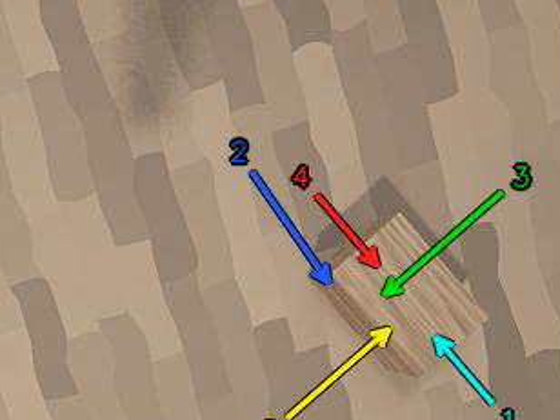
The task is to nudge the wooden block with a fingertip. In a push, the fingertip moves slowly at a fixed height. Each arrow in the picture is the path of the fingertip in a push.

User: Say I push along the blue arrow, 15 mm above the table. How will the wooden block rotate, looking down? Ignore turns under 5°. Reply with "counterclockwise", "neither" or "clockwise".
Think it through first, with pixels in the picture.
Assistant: The push goes from (252, 173) to (327, 281).
In the picture, it goes mostly down.
The center of mass is at (393, 296).
The push's line passes left of the center of mass.
Pushing down, left of the center of mass, turns it counterclockwise.
Answer: counterclockwise
